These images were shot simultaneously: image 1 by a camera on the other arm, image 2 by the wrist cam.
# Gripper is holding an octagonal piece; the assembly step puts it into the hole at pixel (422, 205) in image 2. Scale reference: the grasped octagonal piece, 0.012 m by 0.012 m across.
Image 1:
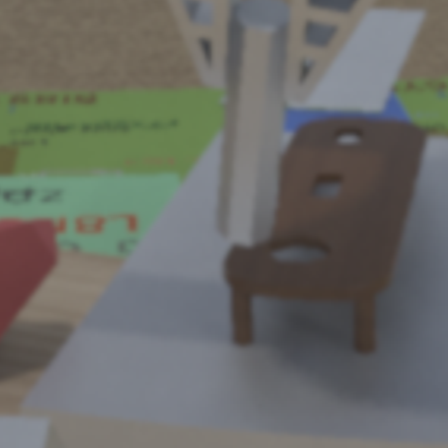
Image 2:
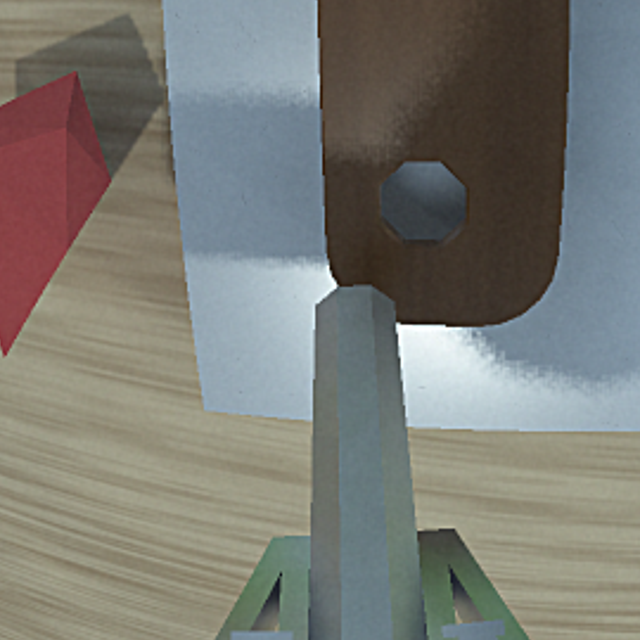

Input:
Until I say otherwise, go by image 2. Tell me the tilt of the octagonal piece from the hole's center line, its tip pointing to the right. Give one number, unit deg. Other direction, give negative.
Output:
-14
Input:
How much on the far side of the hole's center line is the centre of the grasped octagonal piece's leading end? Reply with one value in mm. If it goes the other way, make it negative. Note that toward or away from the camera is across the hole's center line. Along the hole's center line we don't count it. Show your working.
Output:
Image 2: tip at [355, 312], hole at [422, 205]
Image 1: tip at [244, 228], hole at [299, 247]
Let g be the gap along the axis, d the offset away from image 2's camera, and s the offset to the right in image 2
s ≈ -5.5 mm
In image 2 it looks 18.1 mm out along the axis: 0.3 g + 0.95 d + 0.08 s = 18.1
In image 1 it looks 4.5 mm out along the axis: 0.92 g - 0.36 d - 0.17 s = 4.5
Solving: g = 10.2 mm, d = 16.3 mm
So: 16.3
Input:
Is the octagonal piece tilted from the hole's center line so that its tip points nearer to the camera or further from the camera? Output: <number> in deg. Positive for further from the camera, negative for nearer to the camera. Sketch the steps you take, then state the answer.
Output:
Tip at [355, 312]
30 mm back along its center line: [361, 477]
If it were straight, that would be at [316, 424]
The difference has a component of 48.1 px further from the camera
At about 6.4 px/mm, that's 48.1 / 6.4 = 7.5 mm
Its tail end leans asin(7.5 / 30) = 14° that way, so its tip points nearer to the camera
So: -14
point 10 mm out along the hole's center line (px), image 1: [298, 208]
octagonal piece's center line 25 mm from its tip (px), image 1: [252, 139]
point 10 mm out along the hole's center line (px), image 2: [418, 225]
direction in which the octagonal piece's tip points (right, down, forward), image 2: [-0.03, -0.58, 0.82]
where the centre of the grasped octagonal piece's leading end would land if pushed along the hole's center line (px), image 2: [364, 286]
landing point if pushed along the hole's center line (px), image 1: [245, 270]
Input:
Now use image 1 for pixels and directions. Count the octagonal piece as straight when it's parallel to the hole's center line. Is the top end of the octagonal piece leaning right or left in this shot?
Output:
Right.
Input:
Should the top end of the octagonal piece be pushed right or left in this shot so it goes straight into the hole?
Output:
Left.
